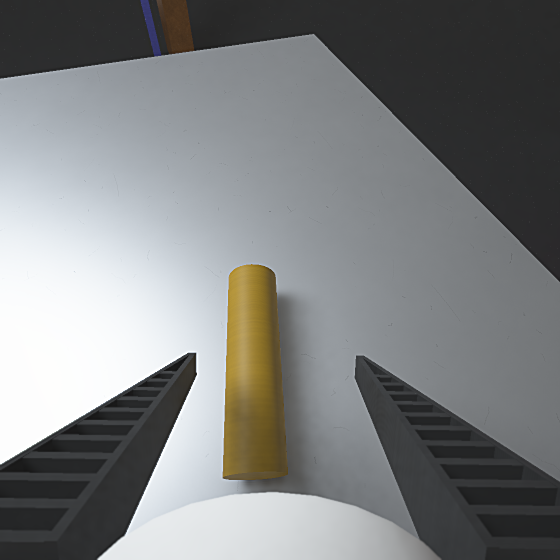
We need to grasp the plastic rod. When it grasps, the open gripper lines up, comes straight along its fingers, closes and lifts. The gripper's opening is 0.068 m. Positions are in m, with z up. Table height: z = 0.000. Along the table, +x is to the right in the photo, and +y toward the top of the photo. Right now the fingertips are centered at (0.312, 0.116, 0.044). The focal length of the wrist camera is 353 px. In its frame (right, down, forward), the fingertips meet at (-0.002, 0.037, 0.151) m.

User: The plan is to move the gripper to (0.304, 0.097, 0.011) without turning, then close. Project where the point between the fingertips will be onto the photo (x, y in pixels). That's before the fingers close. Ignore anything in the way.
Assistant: (257, 429)

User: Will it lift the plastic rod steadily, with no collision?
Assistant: Yes

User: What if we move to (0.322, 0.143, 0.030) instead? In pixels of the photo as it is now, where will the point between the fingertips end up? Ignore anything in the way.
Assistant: (296, 325)
